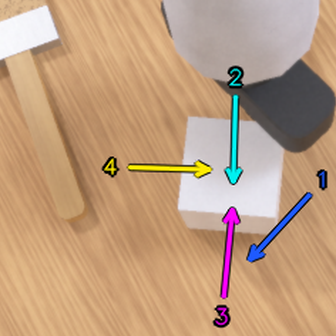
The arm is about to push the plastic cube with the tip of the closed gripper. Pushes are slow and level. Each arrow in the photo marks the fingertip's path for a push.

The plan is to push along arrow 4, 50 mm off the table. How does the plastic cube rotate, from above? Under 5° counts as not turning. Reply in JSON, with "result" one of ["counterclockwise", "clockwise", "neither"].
{"result": "neither"}

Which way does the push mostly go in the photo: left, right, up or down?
right

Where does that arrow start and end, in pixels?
From (129, 167) to (208, 169)
